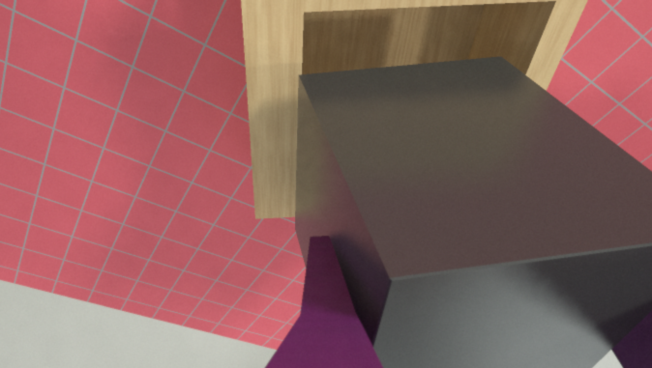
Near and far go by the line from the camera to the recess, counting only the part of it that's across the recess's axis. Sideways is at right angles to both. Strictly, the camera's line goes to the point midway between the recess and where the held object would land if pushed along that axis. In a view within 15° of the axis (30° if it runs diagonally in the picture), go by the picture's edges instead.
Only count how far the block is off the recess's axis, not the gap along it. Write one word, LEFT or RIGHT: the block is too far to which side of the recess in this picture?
LEFT

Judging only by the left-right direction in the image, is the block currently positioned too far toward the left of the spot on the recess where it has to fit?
Yes

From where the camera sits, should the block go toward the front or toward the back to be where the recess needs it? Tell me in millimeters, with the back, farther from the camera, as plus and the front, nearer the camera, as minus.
-4.0 mm

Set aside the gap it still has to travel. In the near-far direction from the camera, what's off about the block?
It's too far from the camera.

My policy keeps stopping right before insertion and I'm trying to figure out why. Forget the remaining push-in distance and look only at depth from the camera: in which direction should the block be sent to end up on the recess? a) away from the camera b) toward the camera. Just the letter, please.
b

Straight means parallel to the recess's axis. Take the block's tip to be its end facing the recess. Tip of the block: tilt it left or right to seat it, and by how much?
Right by 5°
